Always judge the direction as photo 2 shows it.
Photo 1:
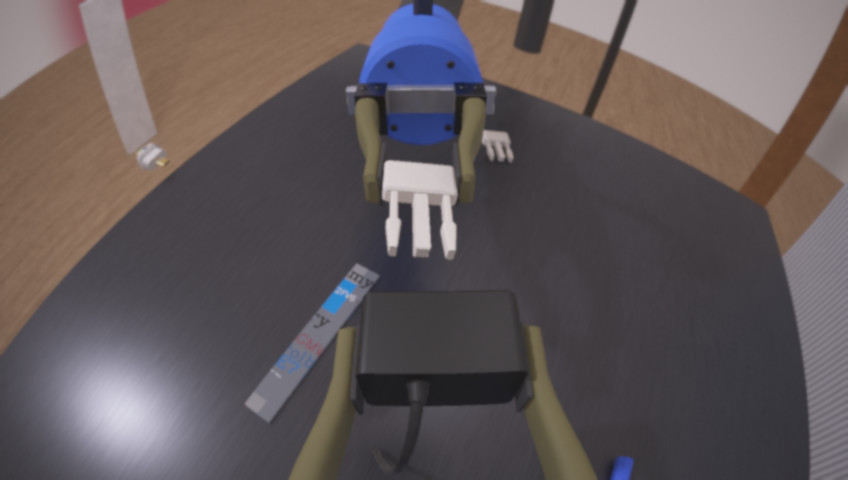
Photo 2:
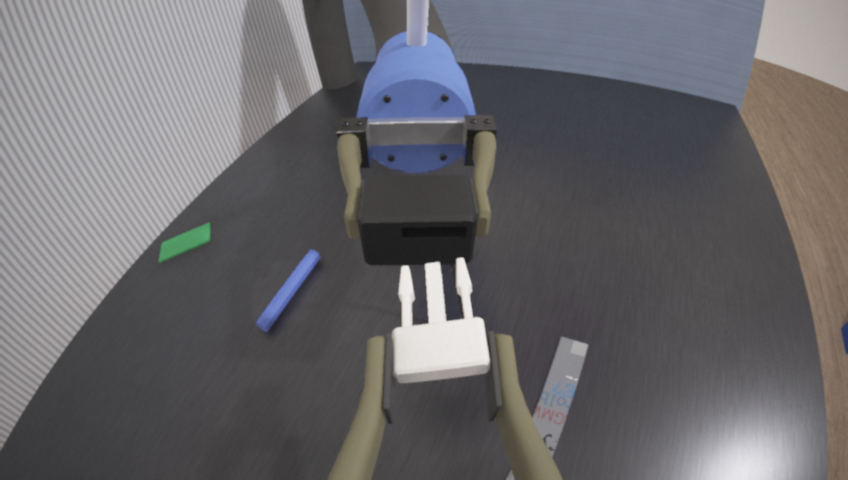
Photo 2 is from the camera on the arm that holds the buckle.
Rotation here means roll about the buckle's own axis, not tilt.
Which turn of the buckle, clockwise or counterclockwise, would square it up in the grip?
Clockwise
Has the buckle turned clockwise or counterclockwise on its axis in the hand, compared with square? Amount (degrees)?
Counterclockwise, 8.6°
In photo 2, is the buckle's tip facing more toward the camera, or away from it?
Away
